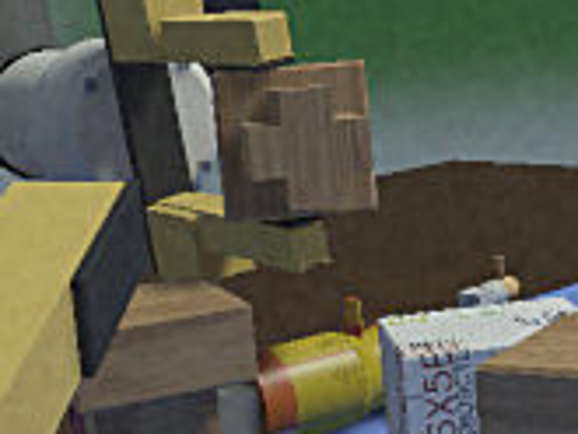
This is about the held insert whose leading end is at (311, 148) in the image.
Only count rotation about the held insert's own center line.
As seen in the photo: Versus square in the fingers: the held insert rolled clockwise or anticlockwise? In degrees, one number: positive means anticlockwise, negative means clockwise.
-6
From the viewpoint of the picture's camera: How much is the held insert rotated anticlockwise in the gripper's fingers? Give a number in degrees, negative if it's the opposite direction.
-6
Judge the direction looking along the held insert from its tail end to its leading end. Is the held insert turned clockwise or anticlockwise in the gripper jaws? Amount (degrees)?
Anticlockwise, 6 deg
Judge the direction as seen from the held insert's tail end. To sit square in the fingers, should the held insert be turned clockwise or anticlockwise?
Clockwise
